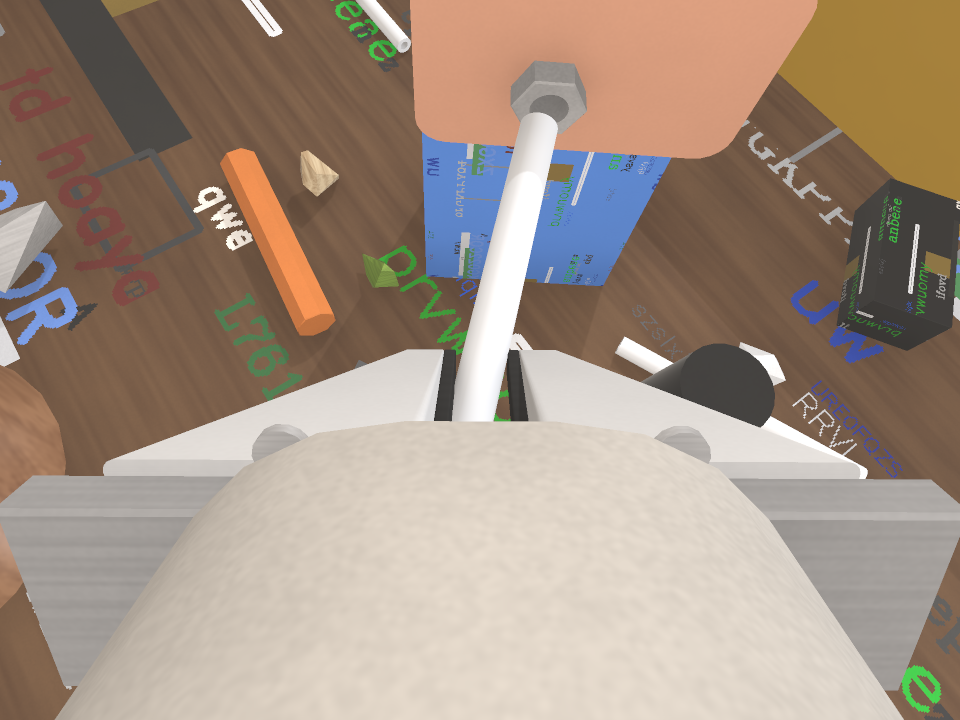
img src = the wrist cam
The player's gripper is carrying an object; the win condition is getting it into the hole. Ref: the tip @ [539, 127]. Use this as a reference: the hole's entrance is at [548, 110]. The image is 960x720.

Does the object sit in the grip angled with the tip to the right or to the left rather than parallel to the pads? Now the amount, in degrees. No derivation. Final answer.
Right, 12.3°

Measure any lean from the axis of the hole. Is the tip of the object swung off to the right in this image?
Yes.

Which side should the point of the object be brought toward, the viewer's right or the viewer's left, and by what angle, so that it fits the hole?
The viewer's left, 11.0°

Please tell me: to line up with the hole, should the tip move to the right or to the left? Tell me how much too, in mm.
Right, 2 mm

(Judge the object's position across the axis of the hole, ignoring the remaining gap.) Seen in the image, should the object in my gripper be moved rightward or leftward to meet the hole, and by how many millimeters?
Rightward, 2 mm

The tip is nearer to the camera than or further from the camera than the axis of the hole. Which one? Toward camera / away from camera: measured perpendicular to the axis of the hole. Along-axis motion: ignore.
Nearer

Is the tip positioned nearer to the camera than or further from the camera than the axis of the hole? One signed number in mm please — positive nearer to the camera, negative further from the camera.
2

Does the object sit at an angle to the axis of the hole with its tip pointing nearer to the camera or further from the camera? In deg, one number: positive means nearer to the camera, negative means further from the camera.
-1.4
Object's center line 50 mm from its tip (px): [490, 332]
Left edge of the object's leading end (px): [520, 125]
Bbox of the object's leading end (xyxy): [520, 112, 557, 140]
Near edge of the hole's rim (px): [548, 94]
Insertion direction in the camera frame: [0.03, -0.92, 0.38]
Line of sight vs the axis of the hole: 45.7°
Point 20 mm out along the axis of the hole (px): [550, 183]
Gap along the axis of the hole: 6 mm
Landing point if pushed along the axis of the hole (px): [538, 105]
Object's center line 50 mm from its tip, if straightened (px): [542, 339]
